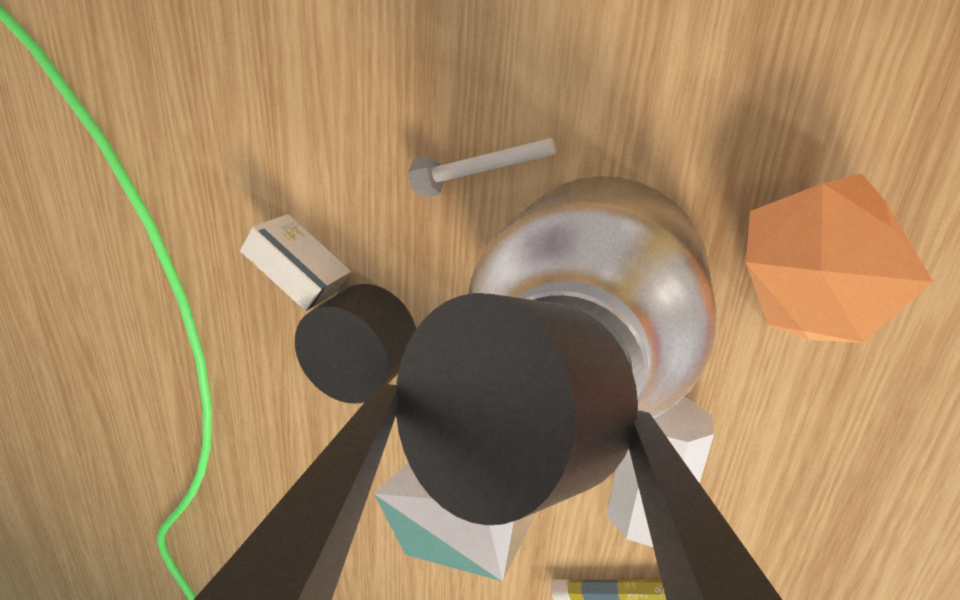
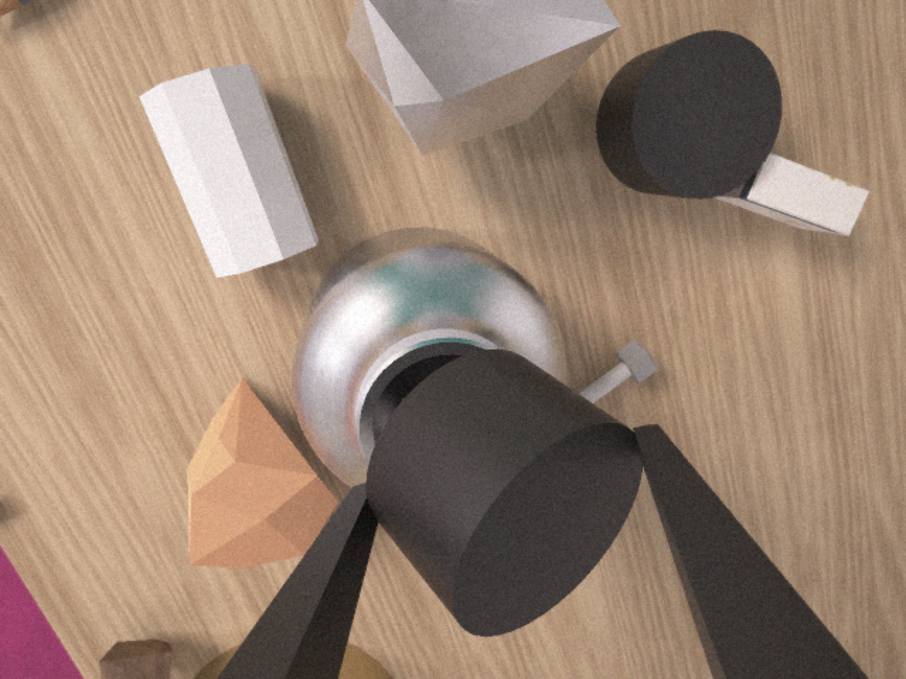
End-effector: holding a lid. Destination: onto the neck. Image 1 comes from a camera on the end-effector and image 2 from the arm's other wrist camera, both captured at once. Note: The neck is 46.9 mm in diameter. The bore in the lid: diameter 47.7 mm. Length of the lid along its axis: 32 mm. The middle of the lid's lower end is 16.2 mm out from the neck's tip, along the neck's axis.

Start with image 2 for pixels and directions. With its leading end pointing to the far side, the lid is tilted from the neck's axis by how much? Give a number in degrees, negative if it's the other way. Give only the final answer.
-22

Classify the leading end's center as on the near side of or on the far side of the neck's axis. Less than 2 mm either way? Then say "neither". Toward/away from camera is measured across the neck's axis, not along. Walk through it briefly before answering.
Image 2: leading end at [461, 446], neck at [446, 425]
Image 1: leading end at [546, 396], neck at [564, 366]
Let g be the gap along the axis, d the offset away from image 2's camera, and s the offset to the right in image 2
s ≈ 1.8 mm
In image 2 it looks 5.7 mm out along the axis: 0.42 g + 0.91 d - 0.01 s = 5.7
In image 1 it looks 9.5 mm out along the axis: 0.5 g - 0.85 d + 0.17 s = 9.5
Solving: g = 16.3 mm, d = -1.2 mm
=> neither

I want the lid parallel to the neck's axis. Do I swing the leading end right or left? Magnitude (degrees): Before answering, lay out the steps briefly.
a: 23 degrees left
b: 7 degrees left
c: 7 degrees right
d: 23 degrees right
Leading end at [461, 446]
30 mm back along its center line: [549, 527]
If it were straight, that would be at [485, 515]
The difference has a component of 58.7 px right
At about 5.12 px/mm, that's 58.7 / 5.12 = 11.5 mm
Its rear end leans asin(11.5 / 30) = 23° that way, so its leading end points left
=> d

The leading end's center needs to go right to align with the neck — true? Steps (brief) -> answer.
Leading end at [461, 446], neck at [446, 425]
Gap along the axis ≈ 16.2 mm
Pushed straight on, it lands at [451, 418]
Its miss has a component of 6.8 px right
Scale that way ≈ 3.86 px/mm
Offset = 6.8 / 3.86 = 1.8 mm
=> No
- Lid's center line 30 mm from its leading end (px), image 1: [478, 405]
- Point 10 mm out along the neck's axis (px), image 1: [558, 383]
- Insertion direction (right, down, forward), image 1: [0.34, -0.36, 0.87]
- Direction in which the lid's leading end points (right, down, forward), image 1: [0.63, 0.08, 0.77]
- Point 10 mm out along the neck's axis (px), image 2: [452, 441]
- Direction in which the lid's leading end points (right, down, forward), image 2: [-0.58, -0.43, 0.69]
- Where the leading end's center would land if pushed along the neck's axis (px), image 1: [558, 368]
